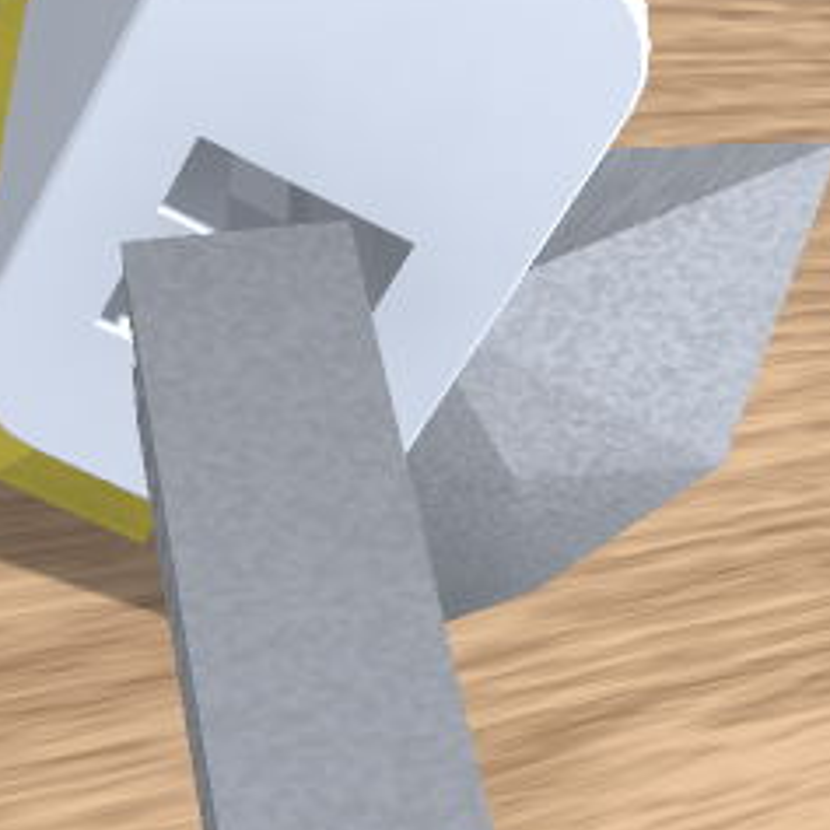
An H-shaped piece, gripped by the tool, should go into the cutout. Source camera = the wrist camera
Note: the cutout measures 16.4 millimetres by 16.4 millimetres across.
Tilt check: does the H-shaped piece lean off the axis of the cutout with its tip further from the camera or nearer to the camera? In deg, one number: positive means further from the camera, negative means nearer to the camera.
-4
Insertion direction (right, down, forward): [0.00, -0.76, 0.65]
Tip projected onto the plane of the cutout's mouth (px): (242, 279)

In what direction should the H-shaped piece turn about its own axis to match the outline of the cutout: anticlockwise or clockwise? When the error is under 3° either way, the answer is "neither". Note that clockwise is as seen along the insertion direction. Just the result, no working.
Clockwise
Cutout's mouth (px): (253, 285)
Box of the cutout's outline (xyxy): [106, 137, 402, 421]

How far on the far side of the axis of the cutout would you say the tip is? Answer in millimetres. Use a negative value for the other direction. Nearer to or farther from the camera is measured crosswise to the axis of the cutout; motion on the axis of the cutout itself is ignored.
0

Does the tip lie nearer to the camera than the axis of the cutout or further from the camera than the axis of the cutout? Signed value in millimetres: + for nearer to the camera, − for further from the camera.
0

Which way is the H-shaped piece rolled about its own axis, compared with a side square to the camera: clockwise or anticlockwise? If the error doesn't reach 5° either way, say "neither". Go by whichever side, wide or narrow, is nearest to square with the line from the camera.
Clockwise
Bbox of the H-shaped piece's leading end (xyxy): [129, 225, 342, 408]

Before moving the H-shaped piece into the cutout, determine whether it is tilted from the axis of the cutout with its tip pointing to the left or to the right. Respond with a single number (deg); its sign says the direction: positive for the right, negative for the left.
-10

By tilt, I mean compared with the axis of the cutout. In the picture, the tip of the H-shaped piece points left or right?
left
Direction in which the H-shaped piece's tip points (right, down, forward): [-0.16, -0.80, 0.57]
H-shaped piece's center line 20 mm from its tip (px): (278, 517)
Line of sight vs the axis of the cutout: 32°
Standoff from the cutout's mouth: 5 mm
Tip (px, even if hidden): (239, 319)
